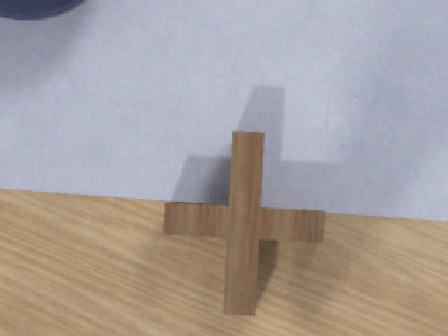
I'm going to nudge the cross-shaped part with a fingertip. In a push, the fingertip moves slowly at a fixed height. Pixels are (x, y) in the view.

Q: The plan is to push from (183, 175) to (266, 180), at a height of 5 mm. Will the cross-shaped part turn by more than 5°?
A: Yes.
